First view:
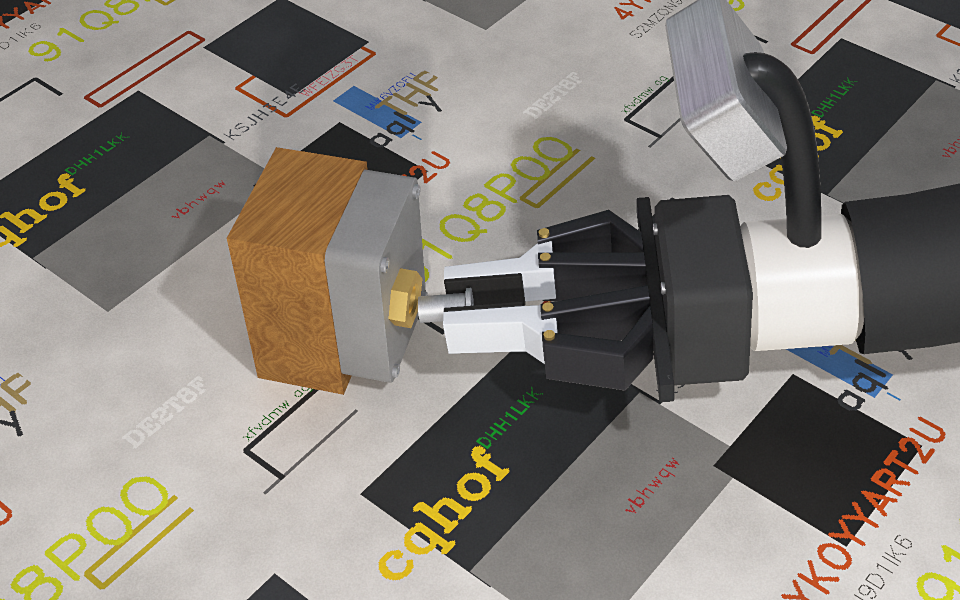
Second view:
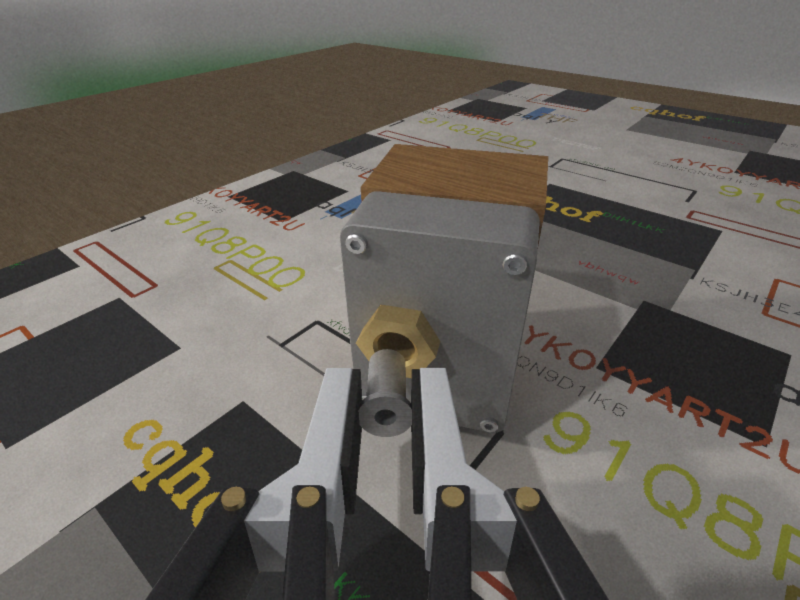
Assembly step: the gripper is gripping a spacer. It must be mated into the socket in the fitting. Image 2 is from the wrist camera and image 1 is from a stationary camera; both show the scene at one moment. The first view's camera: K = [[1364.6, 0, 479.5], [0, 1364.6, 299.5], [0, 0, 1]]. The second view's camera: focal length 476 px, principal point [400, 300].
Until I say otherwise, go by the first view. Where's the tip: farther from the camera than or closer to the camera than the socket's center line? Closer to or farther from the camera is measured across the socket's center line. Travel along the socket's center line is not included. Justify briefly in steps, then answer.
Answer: The first view: tip at [419, 309], socket at [413, 300]
The second view: tip at [387, 363], socket at [395, 350]
Let g be the gap along the axis, d the offset away from the first view's camera, and s the offset downward in the first view
s ≈ 3.6 mm
In the first view it looks 3.1 mm out along the axis: 0.97 g + 0.23 d = 3.1
In the second view it looks -0.6 mm across the axis (right is positive): 0.84 d - 0.54 s = -0.6
Solving: g = 2.8 mm, d = 1.6 mm
So: Farther
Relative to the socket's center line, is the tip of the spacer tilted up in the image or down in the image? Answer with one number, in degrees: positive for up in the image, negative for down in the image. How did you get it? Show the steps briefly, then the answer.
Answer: Tip at [419, 309]
10 mm back along its center line: [443, 307]
If it were straight, that would be at [442, 313]
The difference has a component of 6.0 px up in the image
At about 2.36 px/mm, that's 6.0 / 2.36 = 2.5 mm
Its rear end leans asin(2.5 / 10) = 14° that way, so its tip points down in the image
So: -14
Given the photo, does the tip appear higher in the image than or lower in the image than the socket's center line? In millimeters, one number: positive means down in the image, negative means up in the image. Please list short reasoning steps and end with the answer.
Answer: Tip at [419, 309], socket at [413, 300]
Gap along the axis ≈ 2.9 mm
Pushed straight in, it lands at [413, 308]
Its miss has a component of 8.5 px down in the image
Scale that way ≈ 2.36 px/mm
Offset = 8.5 / 2.36 = 3.6 mm
So: 3.6
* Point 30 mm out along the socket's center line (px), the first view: [482, 312]
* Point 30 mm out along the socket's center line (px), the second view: [364, 426]
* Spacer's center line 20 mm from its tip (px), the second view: [385, 410]
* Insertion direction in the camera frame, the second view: [0.26, -0.59, 0.77]
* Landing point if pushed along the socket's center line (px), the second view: [389, 357]
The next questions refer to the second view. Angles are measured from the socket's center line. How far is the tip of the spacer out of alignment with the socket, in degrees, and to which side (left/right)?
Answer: 13 degrees, left
